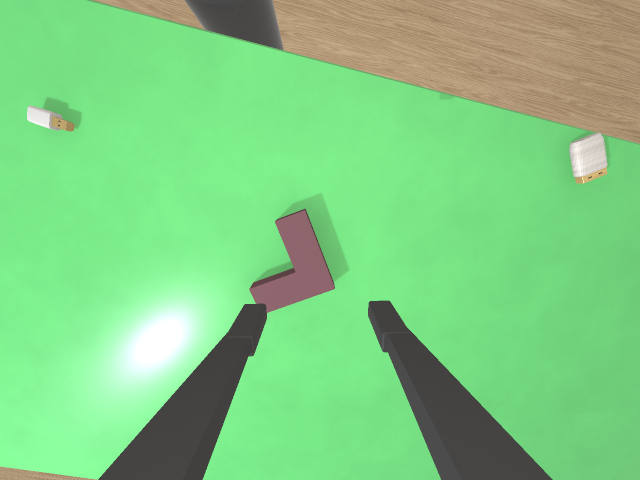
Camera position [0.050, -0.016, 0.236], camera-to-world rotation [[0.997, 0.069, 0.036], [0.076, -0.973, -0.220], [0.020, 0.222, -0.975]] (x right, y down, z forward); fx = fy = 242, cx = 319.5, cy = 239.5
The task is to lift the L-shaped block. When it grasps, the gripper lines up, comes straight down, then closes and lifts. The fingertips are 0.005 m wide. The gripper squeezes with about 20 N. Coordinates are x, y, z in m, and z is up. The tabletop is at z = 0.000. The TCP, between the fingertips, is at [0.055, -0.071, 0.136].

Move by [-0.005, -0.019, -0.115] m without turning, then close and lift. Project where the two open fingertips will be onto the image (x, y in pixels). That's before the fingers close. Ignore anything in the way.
[285, 266] and [334, 265]

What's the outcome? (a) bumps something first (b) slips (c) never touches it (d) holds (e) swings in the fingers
c

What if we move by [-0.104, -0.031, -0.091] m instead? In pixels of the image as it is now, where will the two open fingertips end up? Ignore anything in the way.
[161, 282] and [216, 280]

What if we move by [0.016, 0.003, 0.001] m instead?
[301, 309] and [404, 306]

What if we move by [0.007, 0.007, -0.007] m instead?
[283, 292] and [380, 289]

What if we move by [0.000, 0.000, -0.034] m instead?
[278, 282] and [355, 280]

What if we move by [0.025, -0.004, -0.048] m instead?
[319, 281] and [389, 280]

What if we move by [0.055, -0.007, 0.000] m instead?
[385, 332] and [482, 329]

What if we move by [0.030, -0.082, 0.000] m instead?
[319, 454] and [405, 451]

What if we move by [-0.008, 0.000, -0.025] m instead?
[260, 287] and [343, 285]
